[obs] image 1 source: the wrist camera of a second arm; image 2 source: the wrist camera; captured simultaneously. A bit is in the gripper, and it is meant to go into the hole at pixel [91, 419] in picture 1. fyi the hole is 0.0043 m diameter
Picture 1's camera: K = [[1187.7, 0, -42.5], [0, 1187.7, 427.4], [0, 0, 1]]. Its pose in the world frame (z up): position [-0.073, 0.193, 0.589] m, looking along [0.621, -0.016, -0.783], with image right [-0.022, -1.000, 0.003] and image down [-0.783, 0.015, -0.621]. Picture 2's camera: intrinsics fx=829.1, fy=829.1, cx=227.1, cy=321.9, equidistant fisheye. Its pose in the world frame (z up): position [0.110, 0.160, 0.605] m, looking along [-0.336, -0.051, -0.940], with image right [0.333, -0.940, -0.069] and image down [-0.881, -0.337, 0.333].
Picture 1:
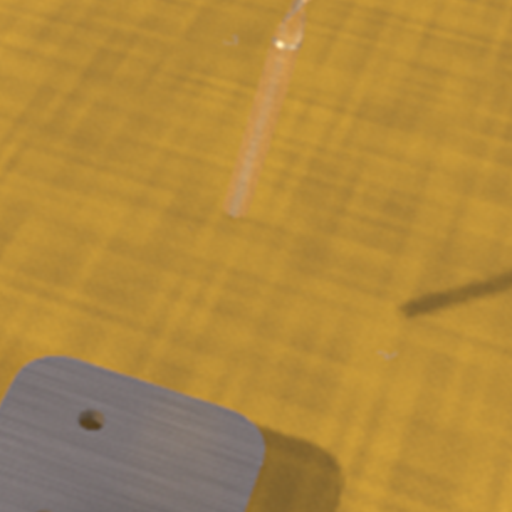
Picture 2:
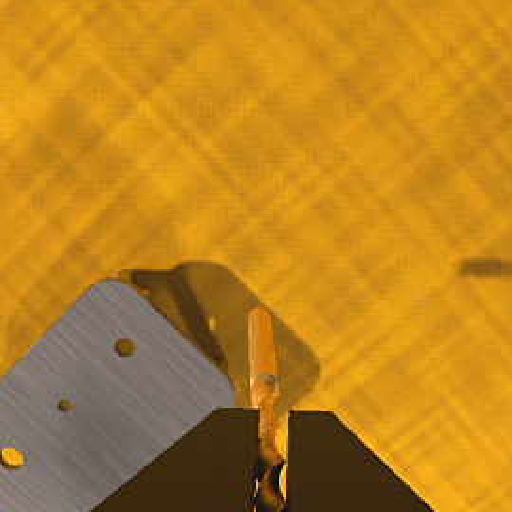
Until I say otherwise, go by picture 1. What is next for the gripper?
Swing the bit's back end 3° left, pivoting on its leading end. Shift the bit 15.1 mm left and 28.3 mm toward the camera. Then slide it straight in.
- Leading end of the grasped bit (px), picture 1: (235, 210)
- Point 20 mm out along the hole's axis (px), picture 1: (104, 330)
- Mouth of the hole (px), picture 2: (124, 347)
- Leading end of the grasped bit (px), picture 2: (259, 318)
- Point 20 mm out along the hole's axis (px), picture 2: (104, 386)
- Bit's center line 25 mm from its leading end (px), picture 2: (263, 374)
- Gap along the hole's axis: 21.2 mm
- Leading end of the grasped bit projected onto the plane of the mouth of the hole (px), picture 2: (262, 283)
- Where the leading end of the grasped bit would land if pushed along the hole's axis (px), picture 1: (211, 308)
